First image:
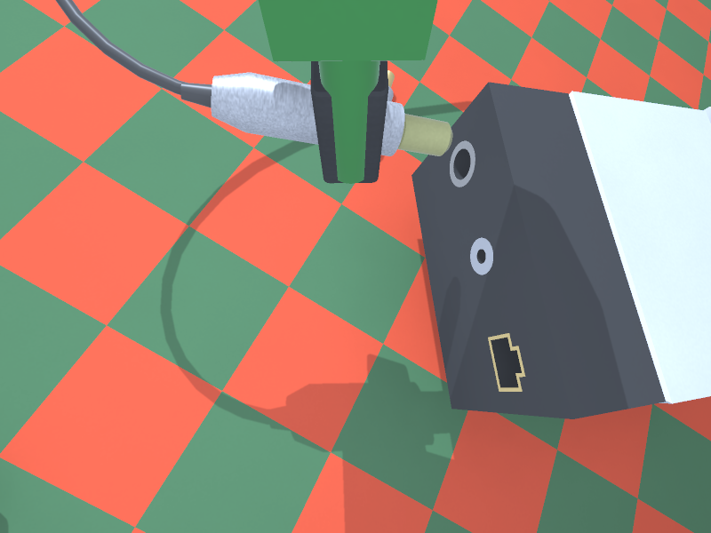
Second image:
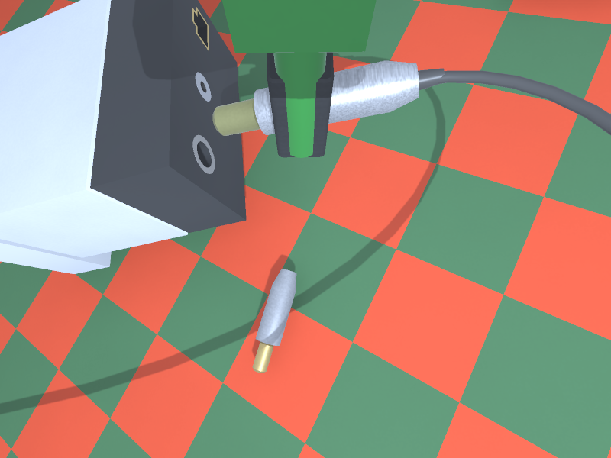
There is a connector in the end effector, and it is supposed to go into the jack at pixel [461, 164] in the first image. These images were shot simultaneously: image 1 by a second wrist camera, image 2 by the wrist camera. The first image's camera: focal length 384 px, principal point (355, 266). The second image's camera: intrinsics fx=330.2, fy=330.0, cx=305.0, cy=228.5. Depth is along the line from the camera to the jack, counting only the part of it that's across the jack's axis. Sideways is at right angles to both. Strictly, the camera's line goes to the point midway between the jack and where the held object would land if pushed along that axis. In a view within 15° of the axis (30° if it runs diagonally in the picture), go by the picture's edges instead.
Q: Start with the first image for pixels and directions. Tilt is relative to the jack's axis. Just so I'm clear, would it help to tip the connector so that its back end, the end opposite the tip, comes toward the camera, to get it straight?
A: Yes

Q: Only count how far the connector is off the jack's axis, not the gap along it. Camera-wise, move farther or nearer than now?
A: Farther

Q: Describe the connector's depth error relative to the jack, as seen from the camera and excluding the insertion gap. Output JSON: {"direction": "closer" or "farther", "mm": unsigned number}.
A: {"direction": "closer", "mm": 10}

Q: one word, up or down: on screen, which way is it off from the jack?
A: up

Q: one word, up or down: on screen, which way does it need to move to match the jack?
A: down

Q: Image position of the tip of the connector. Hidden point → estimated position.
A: (446, 140)

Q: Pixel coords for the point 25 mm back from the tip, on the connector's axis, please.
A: (350, 122)

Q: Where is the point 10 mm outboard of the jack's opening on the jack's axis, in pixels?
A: (430, 162)

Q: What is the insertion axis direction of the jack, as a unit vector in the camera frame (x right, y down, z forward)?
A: [0.95, -0.03, 0.31]

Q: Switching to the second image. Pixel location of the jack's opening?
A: (204, 154)

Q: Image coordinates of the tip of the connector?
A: (217, 122)

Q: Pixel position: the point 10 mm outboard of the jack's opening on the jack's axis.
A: (232, 146)

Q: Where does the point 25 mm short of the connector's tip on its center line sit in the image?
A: (300, 105)

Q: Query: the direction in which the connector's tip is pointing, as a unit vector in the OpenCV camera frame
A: [-0.96, 0.10, 0.26]

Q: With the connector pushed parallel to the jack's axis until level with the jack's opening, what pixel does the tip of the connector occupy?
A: (182, 132)

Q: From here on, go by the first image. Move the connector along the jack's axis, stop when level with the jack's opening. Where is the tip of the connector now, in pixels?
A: (486, 143)
